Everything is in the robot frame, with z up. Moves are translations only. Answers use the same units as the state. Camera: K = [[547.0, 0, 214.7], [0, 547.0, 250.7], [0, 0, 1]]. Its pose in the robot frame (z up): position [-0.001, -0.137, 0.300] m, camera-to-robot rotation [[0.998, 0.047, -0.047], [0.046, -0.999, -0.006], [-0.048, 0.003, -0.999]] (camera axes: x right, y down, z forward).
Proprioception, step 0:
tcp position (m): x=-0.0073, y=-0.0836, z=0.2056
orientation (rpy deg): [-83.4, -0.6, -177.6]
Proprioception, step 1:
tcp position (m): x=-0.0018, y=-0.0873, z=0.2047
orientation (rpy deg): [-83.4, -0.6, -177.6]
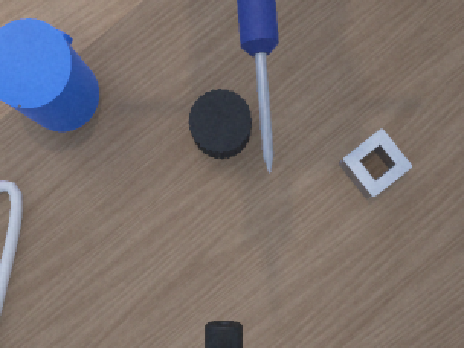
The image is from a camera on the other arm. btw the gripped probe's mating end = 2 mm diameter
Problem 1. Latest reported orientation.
[-83.4, -0.6, -177.6]
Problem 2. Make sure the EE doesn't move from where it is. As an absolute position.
x=-0.0018, y=-0.0873, z=0.2047
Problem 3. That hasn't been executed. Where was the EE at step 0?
x=-0.0073, y=-0.0836, z=0.2056
